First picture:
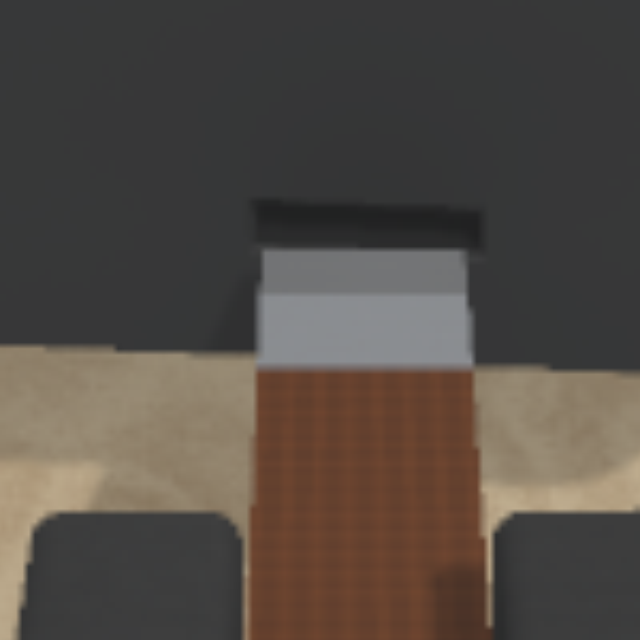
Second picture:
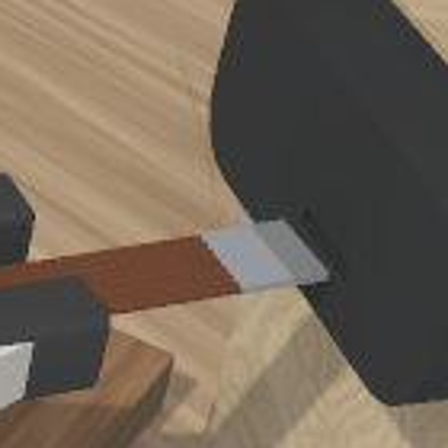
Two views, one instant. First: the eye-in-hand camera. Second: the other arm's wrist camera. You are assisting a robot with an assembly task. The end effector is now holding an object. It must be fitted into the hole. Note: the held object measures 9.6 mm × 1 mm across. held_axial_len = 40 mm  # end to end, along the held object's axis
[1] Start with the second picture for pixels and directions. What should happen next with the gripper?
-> Swing the object's tail end 3° up in the image and 4° away from the camera, pivoting on its tip. Then guide it straight in.
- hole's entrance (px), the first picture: (367, 230)
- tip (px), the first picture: (363, 258)
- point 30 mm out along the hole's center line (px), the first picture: (303, 615)
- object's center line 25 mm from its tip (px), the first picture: (367, 578)
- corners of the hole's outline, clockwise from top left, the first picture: (253, 204), (481, 213), (481, 256), (254, 247)
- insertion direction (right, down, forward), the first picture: [0.12, -0.31, 0.94]
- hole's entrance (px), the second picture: (322, 243)
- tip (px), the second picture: (304, 249)
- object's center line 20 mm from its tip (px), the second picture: (132, 278)
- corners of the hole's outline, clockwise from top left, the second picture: (302, 204), (347, 266), (341, 284), (297, 222)
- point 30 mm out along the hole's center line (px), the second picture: (50, 271)
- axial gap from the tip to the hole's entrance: 2 mm
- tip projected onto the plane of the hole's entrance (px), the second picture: (320, 247)
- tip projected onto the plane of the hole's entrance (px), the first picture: (366, 239)

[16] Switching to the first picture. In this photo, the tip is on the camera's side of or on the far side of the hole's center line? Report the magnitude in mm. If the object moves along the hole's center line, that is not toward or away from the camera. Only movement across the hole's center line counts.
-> far side, 1 mm
